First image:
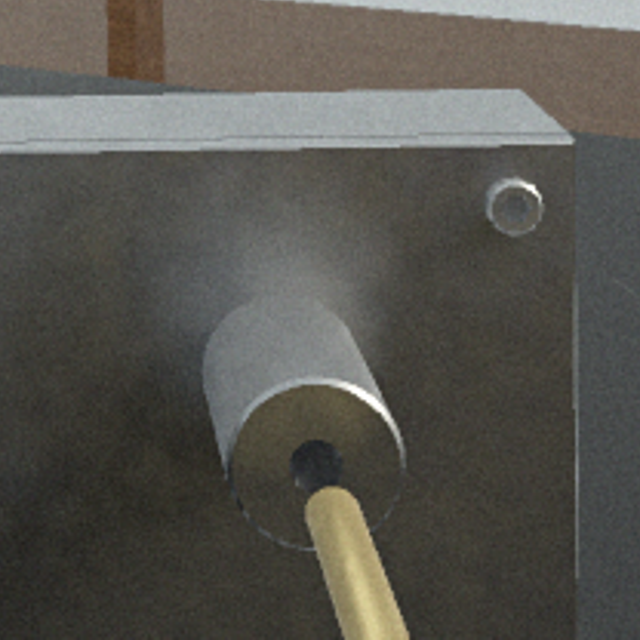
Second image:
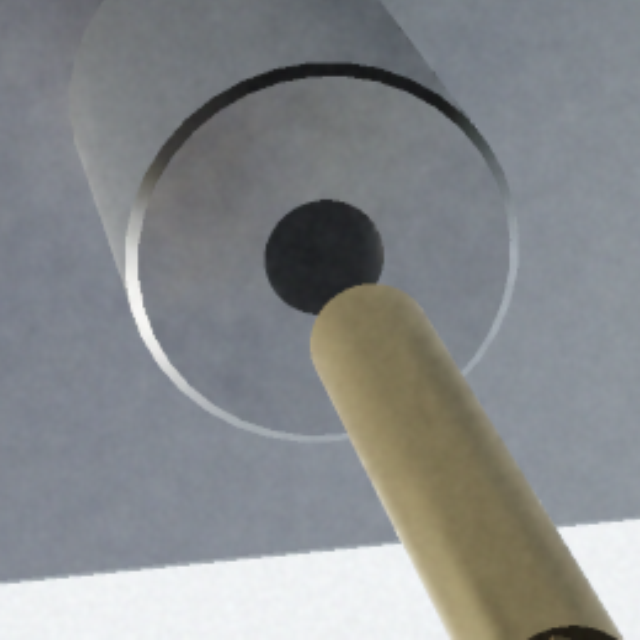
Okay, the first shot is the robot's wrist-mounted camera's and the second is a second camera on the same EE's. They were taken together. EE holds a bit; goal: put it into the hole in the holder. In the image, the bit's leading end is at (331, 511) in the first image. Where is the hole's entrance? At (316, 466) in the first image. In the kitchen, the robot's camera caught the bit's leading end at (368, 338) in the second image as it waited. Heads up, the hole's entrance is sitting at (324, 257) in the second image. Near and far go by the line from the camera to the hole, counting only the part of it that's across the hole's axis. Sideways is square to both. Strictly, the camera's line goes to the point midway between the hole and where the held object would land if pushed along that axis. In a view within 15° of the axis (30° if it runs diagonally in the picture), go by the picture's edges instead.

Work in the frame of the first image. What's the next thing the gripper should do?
It's lined up and straight, so push it straight in.
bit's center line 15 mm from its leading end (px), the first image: (367, 613)
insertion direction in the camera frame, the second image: [-0.04, -0.17, 0.99]
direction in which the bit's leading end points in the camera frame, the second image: [-0.05, -0.16, 0.99]
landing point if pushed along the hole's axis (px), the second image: (325, 257)
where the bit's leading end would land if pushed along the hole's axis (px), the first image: (315, 466)
